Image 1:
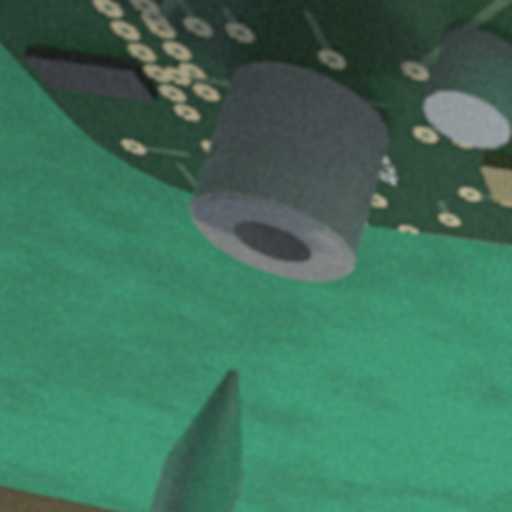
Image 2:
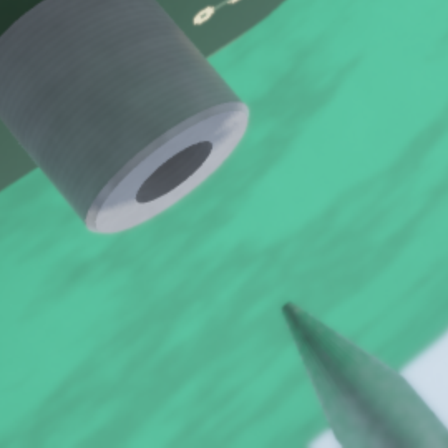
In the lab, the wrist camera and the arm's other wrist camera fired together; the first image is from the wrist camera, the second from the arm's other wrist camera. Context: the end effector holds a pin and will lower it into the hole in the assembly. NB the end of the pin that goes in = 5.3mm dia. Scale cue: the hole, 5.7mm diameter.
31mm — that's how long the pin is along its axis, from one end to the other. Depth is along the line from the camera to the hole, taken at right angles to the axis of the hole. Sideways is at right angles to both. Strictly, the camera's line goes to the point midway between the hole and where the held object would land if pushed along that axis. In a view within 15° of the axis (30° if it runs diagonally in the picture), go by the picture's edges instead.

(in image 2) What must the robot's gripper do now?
It's lined up and straight, so guide it straight in.
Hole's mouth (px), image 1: [272, 242]
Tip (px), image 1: [234, 370]
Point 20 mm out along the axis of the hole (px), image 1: [200, 482]
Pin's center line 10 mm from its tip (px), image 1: [196, 495]
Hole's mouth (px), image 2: [174, 172]
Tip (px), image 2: [285, 304]
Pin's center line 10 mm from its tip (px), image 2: [391, 433]
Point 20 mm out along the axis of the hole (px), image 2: [381, 420]
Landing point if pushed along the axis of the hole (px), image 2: [174, 172]
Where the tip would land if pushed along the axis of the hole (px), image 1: [272, 242]
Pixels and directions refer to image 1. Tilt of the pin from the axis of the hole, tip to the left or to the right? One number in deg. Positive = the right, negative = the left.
0
